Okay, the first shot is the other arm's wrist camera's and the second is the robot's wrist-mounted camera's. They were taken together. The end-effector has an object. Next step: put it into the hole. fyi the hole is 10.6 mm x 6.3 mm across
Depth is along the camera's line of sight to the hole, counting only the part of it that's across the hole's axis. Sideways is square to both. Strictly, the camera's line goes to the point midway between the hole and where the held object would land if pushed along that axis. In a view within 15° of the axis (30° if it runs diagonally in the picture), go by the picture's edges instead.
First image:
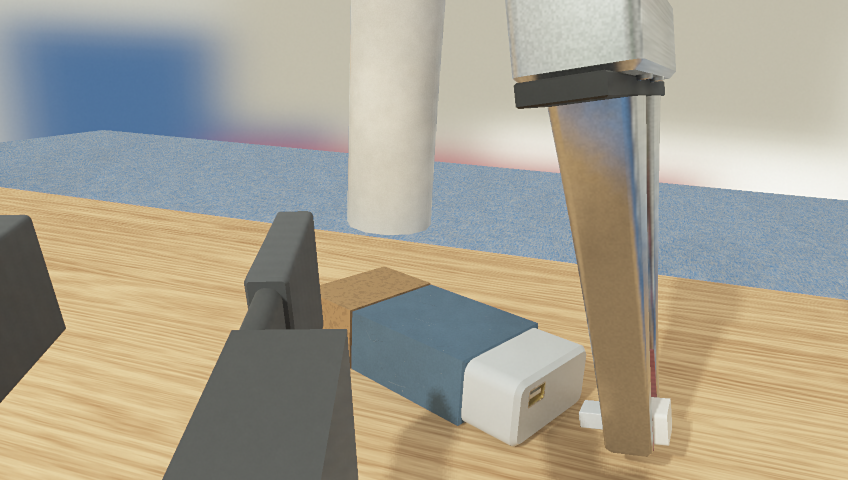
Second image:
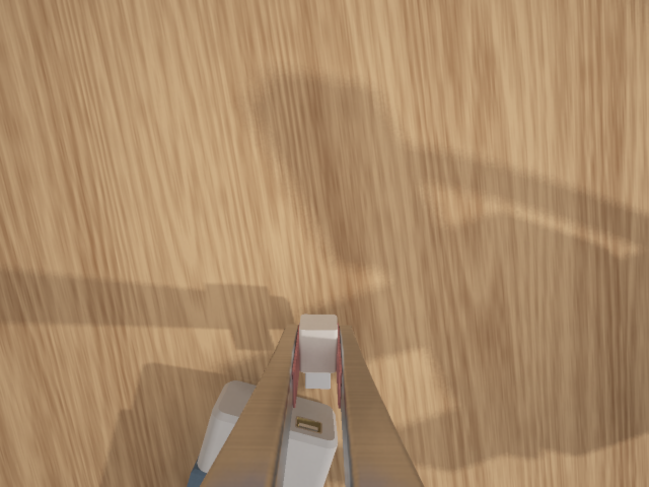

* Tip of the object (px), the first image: [582, 413]
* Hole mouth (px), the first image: [536, 394]
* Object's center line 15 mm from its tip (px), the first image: [625, 417]
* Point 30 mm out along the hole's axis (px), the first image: [610, 427]
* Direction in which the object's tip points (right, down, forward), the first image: [-0.89, 0.03, 0.46]
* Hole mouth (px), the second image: [309, 424]
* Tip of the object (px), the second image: [317, 383]
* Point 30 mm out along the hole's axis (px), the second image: [330, 360]
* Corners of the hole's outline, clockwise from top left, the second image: [297, 416], [320, 423], [321, 433], [296, 426]
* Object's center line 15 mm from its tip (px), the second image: [318, 353]
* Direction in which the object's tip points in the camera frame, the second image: [-0.02, 0.95, 0.32]
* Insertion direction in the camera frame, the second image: [-0.30, 0.95, 0.11]
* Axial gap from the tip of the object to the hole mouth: 18.4 mm
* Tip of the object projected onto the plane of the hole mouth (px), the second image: [305, 423]
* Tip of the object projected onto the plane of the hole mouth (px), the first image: [539, 393]
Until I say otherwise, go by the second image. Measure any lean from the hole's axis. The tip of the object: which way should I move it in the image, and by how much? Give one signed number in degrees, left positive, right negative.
14°
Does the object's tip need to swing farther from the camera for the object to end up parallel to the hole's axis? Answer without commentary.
No
